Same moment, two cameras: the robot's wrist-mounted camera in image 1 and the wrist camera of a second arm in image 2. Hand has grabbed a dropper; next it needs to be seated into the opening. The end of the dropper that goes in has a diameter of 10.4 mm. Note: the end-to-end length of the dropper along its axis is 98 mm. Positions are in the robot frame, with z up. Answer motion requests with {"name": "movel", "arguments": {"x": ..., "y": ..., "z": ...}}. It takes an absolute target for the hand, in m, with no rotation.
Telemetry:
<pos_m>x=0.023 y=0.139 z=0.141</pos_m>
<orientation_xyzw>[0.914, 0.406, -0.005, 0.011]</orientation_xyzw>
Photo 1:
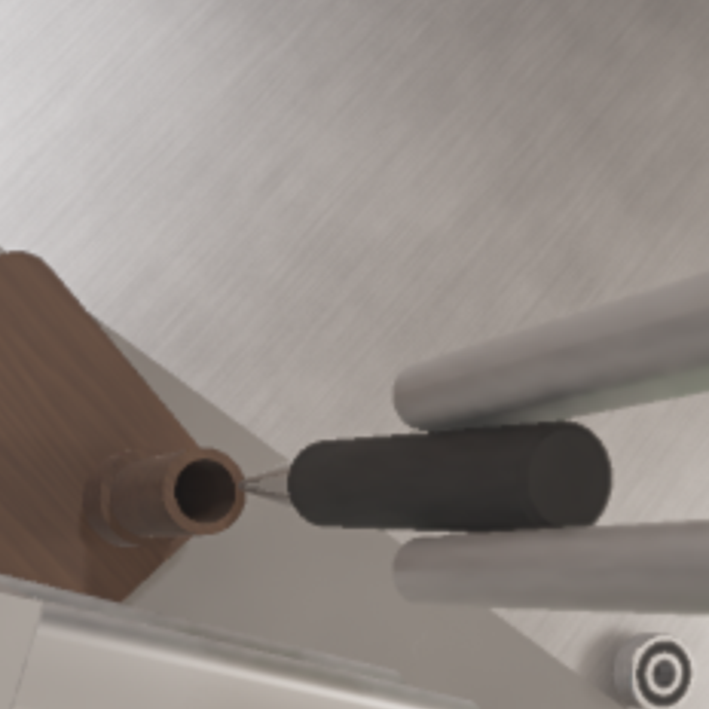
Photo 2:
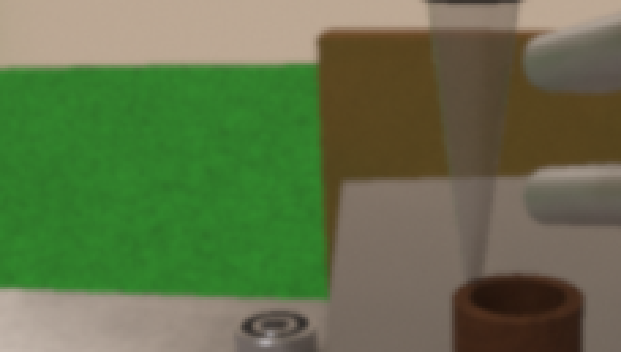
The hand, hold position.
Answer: {"name": "movel", "arguments": {"x": 0.023, "y": 0.139, "z": 0.141}}
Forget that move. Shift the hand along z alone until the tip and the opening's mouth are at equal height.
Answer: {"name": "movel", "arguments": {"x": 0.023, "y": 0.139, "z": 0.141}}
